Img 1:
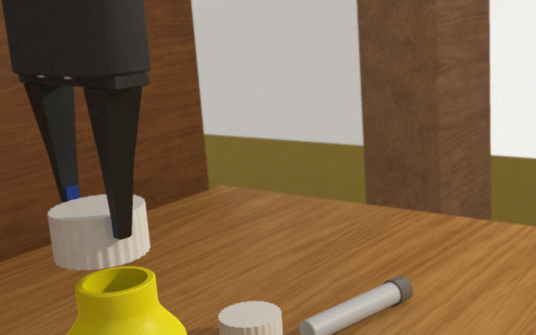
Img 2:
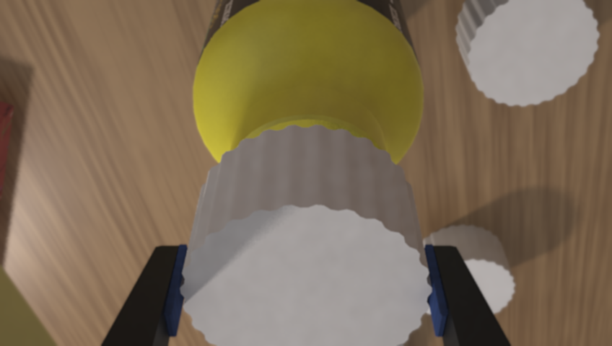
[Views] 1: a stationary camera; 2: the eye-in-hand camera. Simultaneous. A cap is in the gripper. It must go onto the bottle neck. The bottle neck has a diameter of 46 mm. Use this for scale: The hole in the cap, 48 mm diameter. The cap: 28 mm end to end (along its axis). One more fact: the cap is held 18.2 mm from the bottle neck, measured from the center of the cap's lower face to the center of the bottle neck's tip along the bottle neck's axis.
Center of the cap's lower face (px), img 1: (102, 252)
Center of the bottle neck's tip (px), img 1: (115, 279)
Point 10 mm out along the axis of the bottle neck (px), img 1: (113, 263)
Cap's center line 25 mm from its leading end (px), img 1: (97, 210)
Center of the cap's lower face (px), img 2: (306, 214)
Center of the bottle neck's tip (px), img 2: (308, 186)
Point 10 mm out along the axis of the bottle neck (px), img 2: (308, 209)
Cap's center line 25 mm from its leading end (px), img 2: (305, 290)
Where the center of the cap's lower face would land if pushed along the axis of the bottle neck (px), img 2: (306, 170)
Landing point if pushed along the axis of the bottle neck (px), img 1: (106, 282)
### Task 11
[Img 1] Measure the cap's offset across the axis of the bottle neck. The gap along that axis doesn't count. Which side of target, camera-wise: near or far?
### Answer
Near.
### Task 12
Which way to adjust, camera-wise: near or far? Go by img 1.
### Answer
Far.
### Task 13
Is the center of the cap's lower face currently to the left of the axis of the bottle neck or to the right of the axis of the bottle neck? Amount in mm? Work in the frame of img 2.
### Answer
0 mm
